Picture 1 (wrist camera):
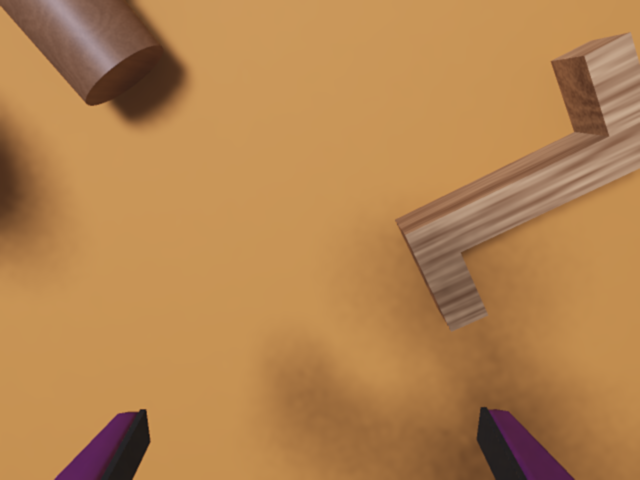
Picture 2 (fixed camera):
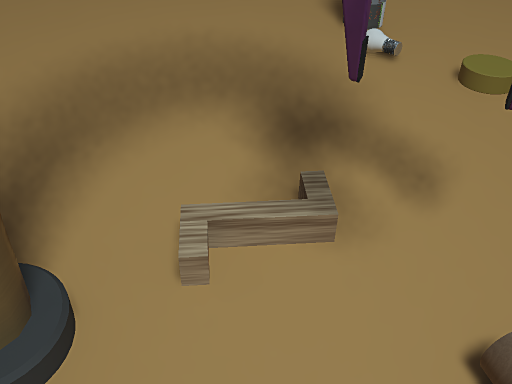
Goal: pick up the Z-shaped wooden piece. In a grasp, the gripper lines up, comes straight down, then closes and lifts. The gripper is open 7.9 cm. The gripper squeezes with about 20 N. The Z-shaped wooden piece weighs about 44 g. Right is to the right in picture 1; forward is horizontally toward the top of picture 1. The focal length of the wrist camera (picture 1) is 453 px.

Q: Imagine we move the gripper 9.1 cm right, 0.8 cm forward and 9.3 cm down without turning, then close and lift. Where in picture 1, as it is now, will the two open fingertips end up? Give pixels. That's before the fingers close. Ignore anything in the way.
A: [432, 260] and [612, 260]

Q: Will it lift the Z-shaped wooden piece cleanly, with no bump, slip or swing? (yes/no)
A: no

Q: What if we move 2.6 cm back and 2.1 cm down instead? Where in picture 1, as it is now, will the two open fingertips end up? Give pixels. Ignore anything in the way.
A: [182, 449] and [445, 447]

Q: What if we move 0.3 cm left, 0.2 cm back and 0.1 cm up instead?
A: [138, 434] and [466, 432]

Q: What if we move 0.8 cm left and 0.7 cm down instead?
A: [125, 405] and [435, 403]

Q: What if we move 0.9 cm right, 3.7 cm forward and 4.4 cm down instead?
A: [215, 227] and [471, 227]

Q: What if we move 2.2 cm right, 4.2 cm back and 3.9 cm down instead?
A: [264, 447] and [490, 446]

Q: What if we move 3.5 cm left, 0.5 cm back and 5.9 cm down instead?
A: [109, 326] and [325, 326]

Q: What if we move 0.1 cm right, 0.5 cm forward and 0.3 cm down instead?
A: [154, 397] and [479, 395]
